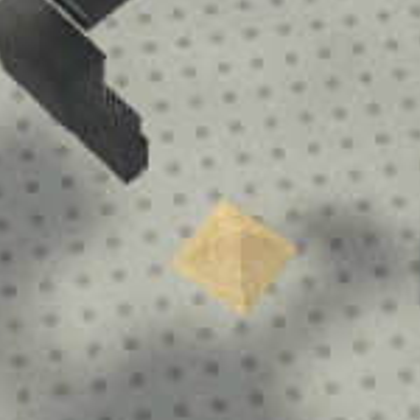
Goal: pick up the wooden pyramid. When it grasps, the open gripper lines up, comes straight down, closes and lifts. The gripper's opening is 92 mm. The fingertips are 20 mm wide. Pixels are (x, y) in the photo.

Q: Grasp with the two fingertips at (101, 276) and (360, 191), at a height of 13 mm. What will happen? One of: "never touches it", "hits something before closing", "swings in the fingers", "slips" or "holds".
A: slips
